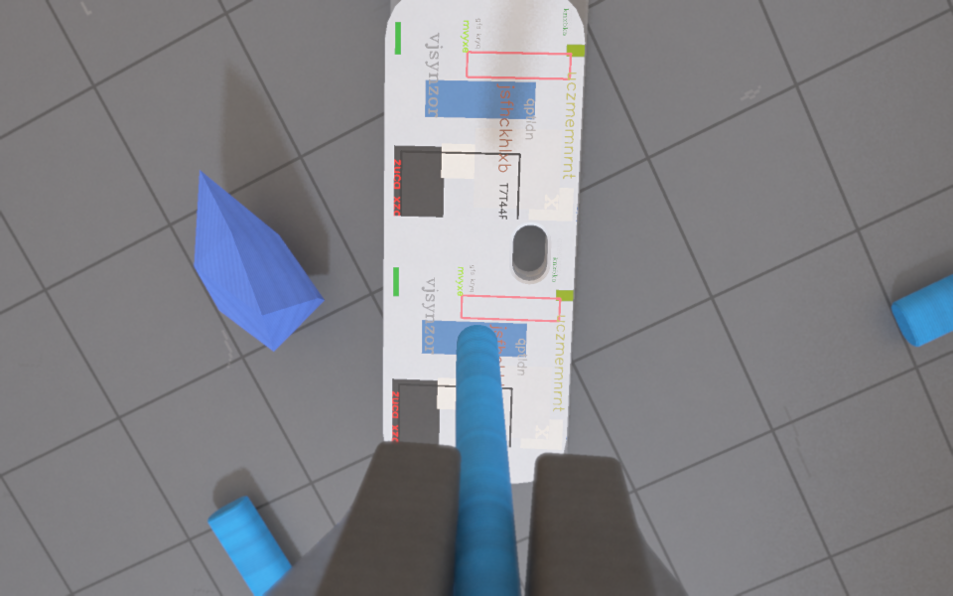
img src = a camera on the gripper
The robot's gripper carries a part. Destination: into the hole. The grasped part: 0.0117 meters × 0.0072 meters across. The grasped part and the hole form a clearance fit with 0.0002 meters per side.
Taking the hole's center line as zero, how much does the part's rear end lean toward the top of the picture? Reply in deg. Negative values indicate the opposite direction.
-16
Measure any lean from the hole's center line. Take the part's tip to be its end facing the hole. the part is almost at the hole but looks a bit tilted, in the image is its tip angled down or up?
its tip is angled up.
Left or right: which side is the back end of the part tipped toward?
Right
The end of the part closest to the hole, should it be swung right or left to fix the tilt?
It should be swung right.
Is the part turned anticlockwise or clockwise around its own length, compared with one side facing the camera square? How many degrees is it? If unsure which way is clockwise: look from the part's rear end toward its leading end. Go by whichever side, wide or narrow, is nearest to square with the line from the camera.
clockwise, 5°
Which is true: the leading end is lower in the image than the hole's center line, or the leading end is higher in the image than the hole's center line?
lower
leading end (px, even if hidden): [476, 353]
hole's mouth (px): [530, 253]
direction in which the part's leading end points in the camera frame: [-0.02, -0.42, 0.91]
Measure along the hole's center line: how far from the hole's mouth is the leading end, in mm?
Unclear when looking along the axis: roughly 29 to 47 mm. A look from the side would settle it.
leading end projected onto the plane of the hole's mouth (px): [483, 318]
